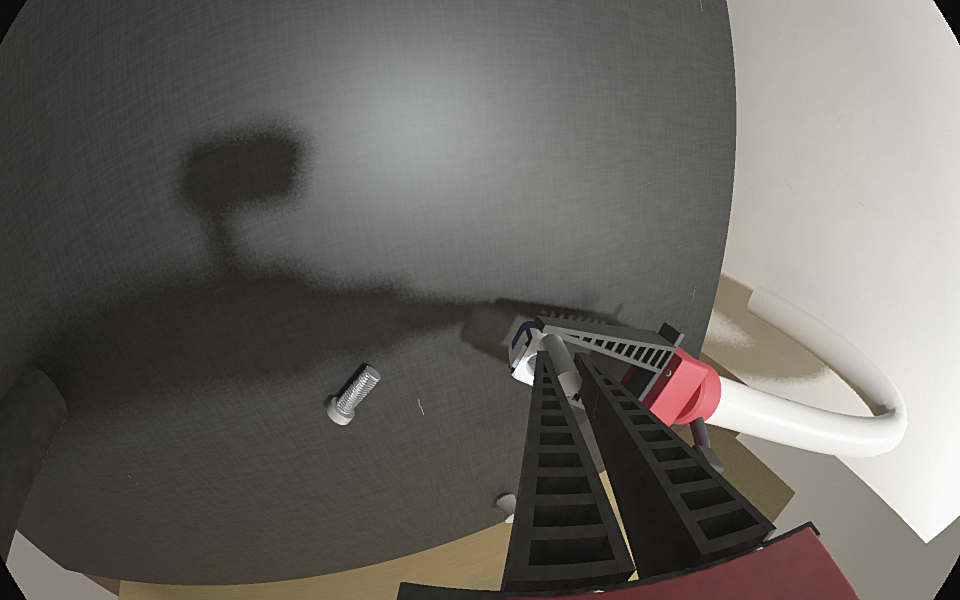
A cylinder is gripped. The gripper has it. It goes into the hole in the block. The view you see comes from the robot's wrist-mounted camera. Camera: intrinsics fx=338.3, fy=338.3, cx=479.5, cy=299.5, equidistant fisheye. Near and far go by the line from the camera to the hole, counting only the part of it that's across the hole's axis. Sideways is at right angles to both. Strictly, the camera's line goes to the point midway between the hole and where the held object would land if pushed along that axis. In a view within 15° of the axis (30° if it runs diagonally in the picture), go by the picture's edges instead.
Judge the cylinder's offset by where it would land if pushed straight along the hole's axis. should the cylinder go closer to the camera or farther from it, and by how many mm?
farther from the camera, 10 mm
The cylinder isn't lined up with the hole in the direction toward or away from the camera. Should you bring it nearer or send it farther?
Farther
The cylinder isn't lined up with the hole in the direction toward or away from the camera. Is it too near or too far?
Too near
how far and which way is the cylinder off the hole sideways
10 mm right
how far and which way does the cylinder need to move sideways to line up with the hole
10 mm left
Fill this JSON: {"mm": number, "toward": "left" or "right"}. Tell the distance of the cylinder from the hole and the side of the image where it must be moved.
{"mm": 10, "toward": "left"}
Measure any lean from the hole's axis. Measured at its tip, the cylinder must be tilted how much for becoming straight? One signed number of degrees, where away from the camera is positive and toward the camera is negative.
+2°
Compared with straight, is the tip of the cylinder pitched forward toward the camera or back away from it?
The tip is pitched forward toward the camera.
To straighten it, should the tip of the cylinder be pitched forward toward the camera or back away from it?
The tip should be pitched back away from the camera.
